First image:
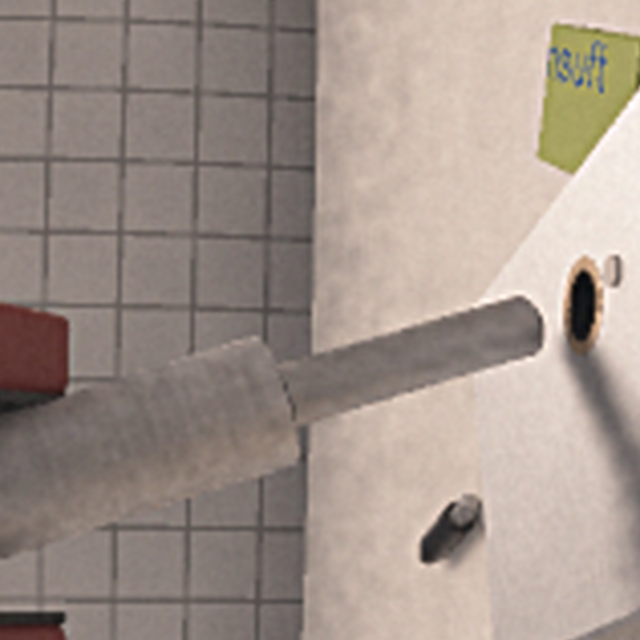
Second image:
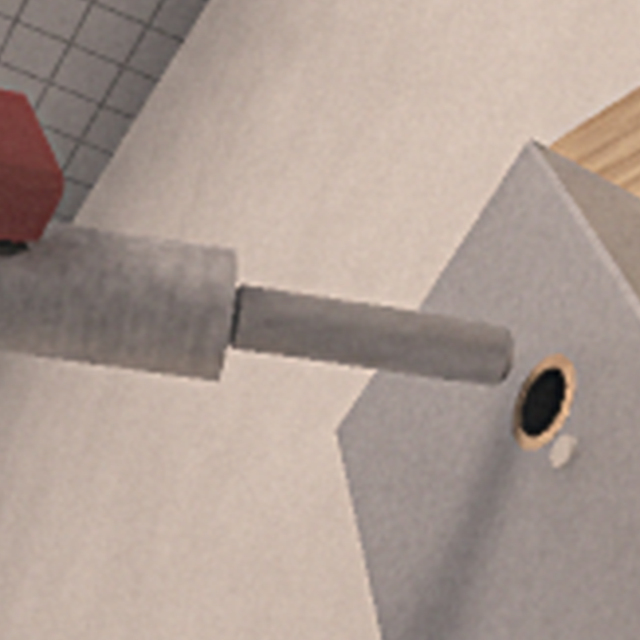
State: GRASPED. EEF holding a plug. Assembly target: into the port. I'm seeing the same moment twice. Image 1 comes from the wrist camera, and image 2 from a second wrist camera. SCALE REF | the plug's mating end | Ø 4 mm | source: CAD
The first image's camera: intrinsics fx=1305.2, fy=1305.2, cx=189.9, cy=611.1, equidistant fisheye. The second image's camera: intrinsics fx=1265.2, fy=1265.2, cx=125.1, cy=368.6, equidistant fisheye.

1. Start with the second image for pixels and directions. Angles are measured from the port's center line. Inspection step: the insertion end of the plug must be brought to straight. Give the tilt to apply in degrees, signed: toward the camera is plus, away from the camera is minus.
-12°
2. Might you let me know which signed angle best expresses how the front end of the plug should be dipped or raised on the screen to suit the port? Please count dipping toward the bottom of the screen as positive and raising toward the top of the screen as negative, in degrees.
+14°
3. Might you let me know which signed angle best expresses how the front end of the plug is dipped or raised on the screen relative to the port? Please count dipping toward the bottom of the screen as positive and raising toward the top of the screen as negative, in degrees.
-14°
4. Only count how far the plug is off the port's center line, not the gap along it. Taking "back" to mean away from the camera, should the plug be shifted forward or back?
forward
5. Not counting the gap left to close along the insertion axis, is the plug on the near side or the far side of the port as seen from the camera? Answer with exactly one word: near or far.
far
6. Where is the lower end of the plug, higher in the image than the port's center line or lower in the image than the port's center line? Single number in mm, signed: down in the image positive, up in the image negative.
-1.6
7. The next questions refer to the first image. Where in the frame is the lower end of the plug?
(535, 322)
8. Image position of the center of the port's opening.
(582, 305)
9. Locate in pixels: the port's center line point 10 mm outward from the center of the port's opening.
(431, 294)
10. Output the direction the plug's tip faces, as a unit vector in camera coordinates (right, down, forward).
[0.95, -0.31, 0.08]
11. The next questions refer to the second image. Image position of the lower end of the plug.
(507, 357)
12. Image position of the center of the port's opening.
(543, 402)
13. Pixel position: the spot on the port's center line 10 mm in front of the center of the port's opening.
(410, 344)
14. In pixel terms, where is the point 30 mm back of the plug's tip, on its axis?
(32, 287)
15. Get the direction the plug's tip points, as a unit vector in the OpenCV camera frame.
[0.99, 0.14, 0.00]
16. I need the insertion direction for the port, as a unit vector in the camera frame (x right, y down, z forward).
[0.91, 0.35, 0.24]
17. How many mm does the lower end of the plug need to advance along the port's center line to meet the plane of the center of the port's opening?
1.9 mm
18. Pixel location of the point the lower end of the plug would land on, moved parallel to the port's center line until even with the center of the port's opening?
(530, 367)
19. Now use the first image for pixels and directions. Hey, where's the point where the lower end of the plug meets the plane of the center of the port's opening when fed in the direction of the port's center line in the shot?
(562, 324)
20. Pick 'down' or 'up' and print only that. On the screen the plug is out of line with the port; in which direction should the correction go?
up
